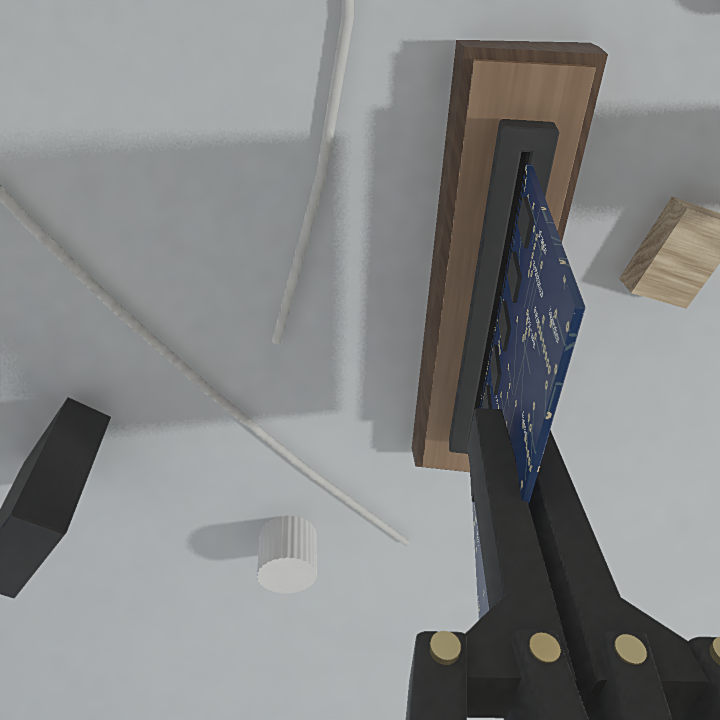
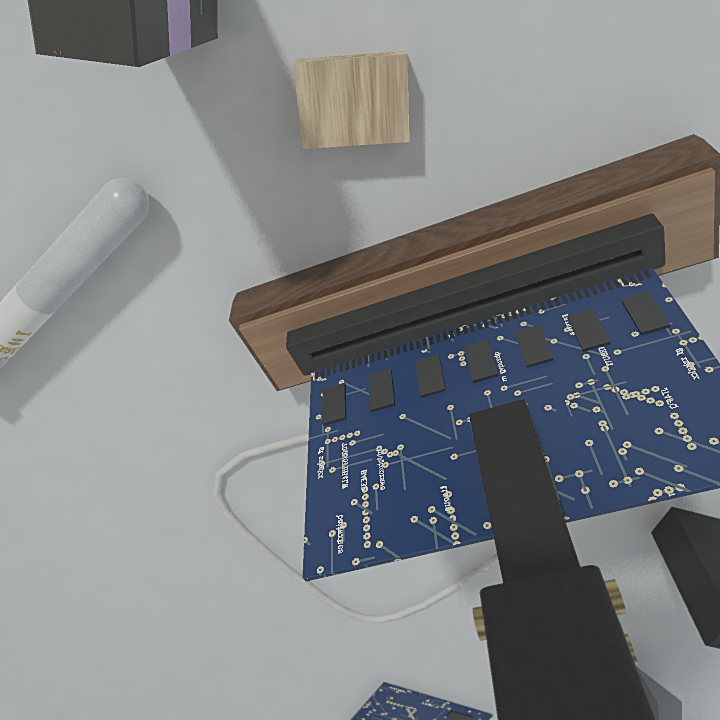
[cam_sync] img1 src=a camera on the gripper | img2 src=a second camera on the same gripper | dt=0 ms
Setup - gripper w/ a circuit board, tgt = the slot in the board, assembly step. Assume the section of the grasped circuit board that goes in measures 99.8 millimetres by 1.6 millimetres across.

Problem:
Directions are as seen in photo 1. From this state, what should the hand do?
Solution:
It's lined up and straight, so guide it straight in.
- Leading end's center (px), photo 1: (495, 335)
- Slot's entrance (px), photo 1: (494, 321)
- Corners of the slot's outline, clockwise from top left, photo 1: (520, 160), (529, 161), (475, 438), (468, 438)
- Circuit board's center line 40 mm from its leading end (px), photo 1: (508, 428)
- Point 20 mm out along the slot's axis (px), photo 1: (498, 360)
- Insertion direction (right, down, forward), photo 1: [0.12, -0.58, 0.80]
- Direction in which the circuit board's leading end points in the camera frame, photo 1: [0.11, -0.59, 0.80]
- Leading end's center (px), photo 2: (471, 325)
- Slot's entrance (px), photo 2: (467, 308)
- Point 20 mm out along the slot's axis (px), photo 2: (479, 353)
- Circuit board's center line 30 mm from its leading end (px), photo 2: (492, 399)
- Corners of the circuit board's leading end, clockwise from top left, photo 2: (319, 369), (642, 270), (642, 275), (321, 373)
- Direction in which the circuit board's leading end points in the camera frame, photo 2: [-0.03, -0.67, 0.74]
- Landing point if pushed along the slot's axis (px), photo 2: (467, 308)
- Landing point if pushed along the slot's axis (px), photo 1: (494, 321)
